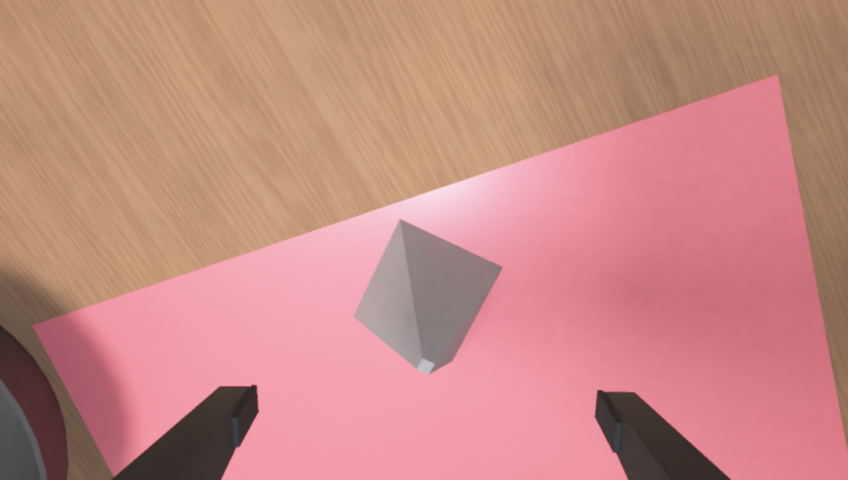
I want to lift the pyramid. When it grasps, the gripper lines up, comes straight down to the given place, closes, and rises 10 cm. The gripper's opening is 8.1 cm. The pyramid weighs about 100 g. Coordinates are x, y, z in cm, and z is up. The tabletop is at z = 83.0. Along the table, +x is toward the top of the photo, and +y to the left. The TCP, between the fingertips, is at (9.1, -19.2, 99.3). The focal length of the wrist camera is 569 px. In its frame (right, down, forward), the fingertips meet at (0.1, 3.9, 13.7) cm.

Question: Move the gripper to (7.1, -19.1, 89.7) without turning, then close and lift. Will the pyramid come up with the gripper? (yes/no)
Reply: no

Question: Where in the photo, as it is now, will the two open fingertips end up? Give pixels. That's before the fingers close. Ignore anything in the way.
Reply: (328, 321) and (524, 323)

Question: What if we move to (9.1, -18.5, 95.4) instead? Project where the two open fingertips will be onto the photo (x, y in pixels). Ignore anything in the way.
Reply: (274, 333) and (539, 337)

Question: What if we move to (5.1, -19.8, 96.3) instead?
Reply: (315, 462) and (578, 466)

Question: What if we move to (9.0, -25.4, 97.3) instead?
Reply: (508, 365) and (805, 369)

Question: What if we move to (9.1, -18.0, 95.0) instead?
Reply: (261, 328) and (520, 332)

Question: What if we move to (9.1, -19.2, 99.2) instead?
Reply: (259, 396) and (594, 401)

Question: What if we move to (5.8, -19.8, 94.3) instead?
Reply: (325, 410) and (565, 414)

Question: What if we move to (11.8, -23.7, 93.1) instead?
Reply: (441, 229) and (684, 232)

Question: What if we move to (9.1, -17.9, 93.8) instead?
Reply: (269, 314) and (512, 317)
